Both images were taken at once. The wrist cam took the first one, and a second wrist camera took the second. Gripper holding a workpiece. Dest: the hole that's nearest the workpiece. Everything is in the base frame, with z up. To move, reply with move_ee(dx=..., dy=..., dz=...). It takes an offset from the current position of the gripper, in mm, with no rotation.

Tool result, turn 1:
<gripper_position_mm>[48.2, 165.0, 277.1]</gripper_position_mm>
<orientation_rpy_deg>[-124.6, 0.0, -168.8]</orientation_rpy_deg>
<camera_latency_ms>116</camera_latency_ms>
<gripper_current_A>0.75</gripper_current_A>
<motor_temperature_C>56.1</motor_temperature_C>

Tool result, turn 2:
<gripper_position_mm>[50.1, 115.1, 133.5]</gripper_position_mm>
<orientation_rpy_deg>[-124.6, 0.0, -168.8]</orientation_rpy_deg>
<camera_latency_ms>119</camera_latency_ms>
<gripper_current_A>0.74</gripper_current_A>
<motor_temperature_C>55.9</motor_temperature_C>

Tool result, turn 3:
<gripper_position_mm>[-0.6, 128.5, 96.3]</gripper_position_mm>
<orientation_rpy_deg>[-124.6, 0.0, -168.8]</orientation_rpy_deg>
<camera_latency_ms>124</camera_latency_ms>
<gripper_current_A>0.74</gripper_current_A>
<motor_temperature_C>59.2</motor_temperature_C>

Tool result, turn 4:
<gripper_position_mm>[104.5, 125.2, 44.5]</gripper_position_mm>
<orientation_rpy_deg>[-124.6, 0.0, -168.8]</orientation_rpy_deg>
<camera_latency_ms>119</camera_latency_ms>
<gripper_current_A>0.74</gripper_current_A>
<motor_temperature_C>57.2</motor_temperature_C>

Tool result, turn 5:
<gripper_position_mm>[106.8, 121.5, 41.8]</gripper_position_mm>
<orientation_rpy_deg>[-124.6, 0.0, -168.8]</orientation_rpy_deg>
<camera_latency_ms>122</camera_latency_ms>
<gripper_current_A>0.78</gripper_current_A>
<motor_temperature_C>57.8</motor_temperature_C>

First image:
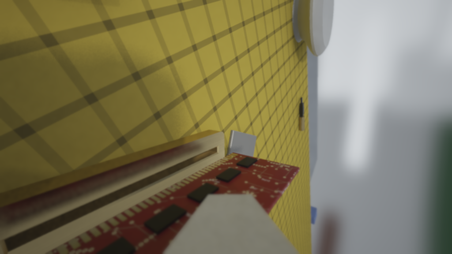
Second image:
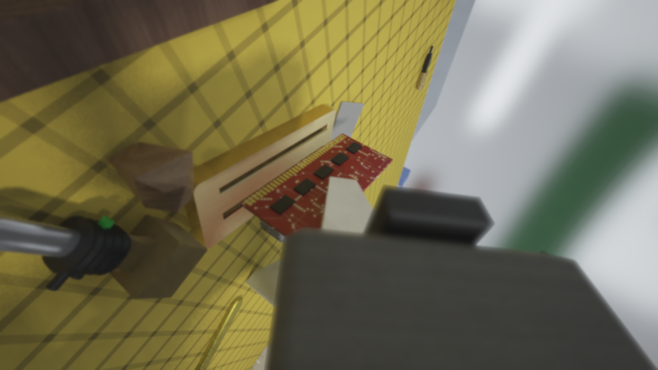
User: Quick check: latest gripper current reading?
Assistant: 0.78 A

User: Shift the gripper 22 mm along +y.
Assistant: move_ee(dx=0.0, dy=22.0, dz=0.0)

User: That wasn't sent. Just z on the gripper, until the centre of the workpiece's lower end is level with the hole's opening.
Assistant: move_ee(dx=0.0, dy=0.0, dz=-10.0)

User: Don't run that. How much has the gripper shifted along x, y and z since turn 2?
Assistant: [56.7, 6.4, -91.7]
